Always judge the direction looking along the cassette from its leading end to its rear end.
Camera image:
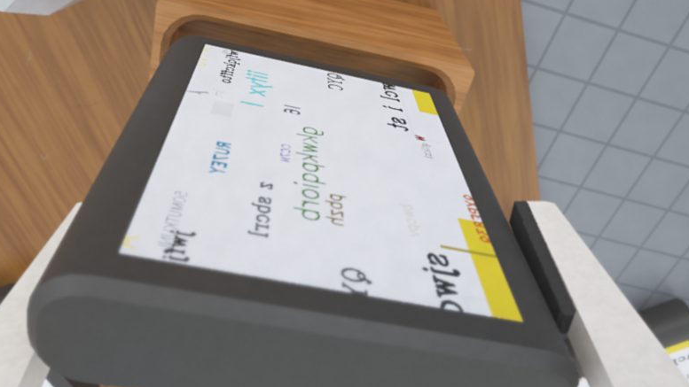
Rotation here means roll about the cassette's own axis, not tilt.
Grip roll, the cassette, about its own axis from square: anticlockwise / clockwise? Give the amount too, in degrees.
anticlockwise, 13°
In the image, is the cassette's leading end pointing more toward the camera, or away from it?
away
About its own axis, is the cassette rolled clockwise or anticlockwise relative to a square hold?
anticlockwise
